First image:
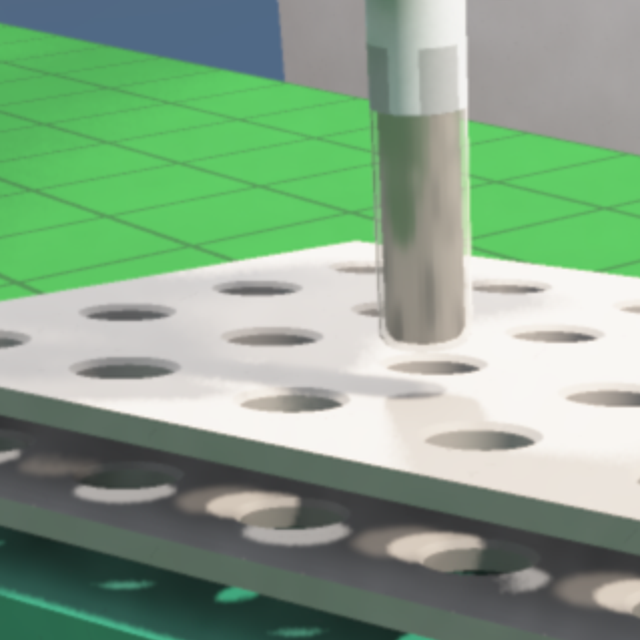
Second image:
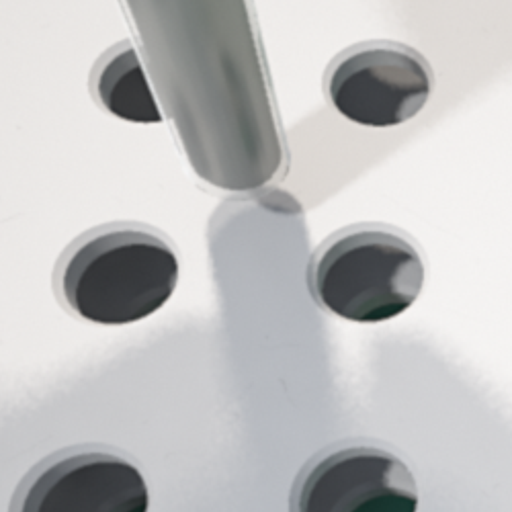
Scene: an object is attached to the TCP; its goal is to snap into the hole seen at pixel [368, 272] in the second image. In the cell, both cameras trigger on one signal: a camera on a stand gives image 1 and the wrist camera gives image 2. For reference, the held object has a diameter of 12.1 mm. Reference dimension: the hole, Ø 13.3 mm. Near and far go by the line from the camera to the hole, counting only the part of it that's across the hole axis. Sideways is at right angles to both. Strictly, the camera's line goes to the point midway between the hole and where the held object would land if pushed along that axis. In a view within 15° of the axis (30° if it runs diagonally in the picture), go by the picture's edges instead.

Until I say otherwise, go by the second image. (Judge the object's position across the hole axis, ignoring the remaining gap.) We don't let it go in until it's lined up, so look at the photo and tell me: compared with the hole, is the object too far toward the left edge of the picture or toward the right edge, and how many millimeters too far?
Toward the left edge, 8.7 mm

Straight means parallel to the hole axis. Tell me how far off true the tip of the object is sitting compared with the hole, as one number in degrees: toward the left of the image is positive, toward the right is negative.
7°

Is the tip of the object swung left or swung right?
It's swung left.

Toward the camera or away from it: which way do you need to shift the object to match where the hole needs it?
Toward
